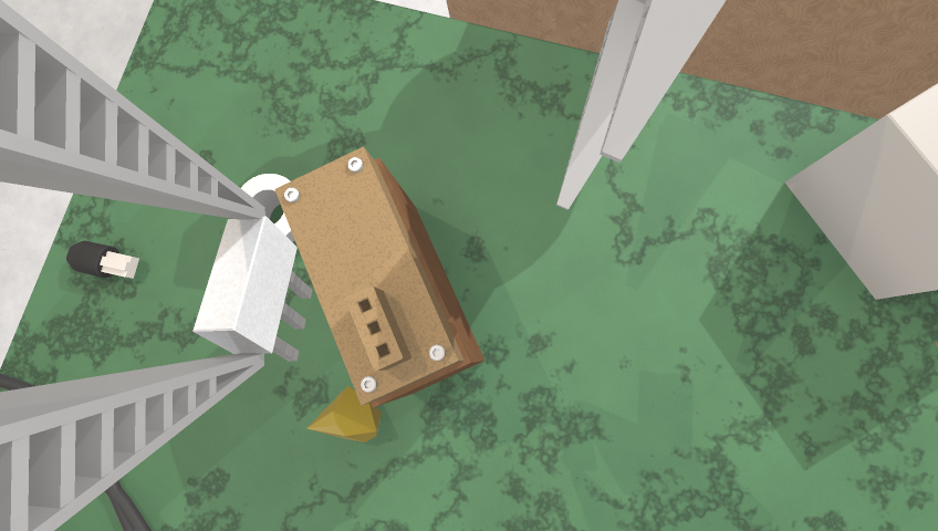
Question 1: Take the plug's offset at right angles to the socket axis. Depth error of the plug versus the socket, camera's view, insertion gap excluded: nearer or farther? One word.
farther
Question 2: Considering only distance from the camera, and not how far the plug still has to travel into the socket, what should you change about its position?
Move it closer to the camera
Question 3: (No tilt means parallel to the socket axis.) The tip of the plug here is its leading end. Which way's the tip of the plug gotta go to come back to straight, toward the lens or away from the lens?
Away
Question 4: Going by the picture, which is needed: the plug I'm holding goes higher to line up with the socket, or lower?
higher
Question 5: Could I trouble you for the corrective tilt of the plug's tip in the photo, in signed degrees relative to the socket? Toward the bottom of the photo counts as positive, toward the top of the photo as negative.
-17°
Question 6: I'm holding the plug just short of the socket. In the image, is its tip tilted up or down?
Down
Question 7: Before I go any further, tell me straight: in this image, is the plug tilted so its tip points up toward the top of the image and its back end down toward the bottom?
No
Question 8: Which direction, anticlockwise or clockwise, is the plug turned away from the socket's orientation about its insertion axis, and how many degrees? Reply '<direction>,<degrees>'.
clockwise,25
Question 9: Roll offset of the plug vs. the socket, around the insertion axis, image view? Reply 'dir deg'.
cw 25
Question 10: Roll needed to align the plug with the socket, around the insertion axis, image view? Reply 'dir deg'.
ccw 25
